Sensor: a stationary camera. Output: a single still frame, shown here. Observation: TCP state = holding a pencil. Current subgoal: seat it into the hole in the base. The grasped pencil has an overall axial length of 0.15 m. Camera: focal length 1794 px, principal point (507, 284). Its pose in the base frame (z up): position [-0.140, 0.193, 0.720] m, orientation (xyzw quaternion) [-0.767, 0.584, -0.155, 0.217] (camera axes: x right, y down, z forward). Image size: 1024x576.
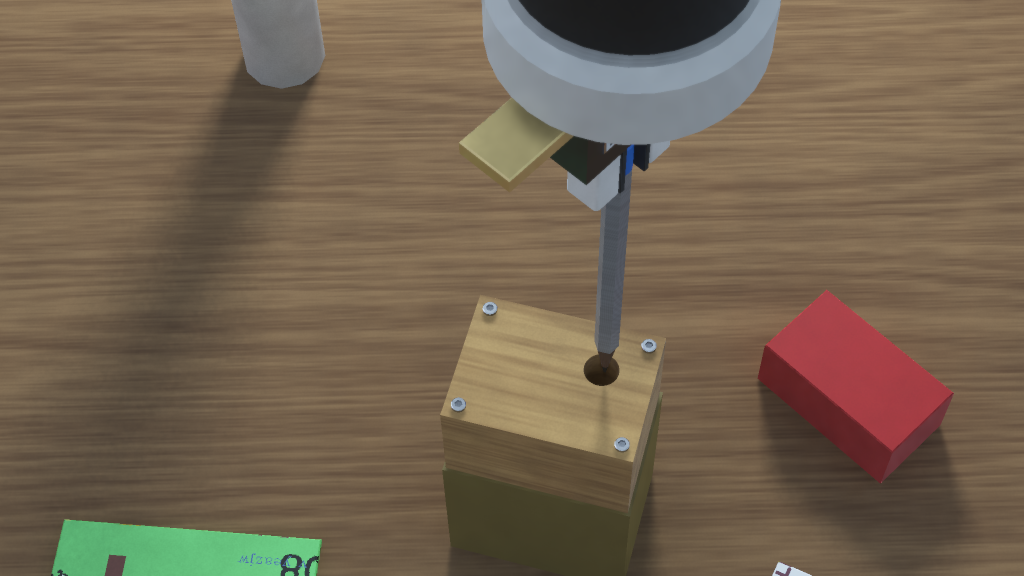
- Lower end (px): (604, 371)
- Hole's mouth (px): (601, 370)
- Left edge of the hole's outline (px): (583, 368)
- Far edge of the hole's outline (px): (602, 354)
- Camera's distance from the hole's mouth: 67.7 cm
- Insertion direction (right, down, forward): [0.02, 0.51, 0.86]
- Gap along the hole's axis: 2.6 mm
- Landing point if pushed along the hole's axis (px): (604, 374)
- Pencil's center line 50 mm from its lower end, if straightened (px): (609, 304)
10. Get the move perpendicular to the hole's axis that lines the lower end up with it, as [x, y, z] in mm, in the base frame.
[1.6, 1.5, 0.0]
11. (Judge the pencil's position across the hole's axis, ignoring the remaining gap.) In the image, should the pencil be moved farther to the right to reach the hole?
No
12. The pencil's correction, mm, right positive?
-1.2 mm
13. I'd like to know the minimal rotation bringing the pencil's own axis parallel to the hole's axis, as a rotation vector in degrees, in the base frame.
[0, 0, 0]
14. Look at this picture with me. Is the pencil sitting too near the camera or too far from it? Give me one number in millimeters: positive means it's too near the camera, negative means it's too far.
+1.8 mm
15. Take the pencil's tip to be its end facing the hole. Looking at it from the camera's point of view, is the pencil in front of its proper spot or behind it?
front
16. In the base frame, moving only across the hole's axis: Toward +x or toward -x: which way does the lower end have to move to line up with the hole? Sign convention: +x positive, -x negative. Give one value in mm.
1.6
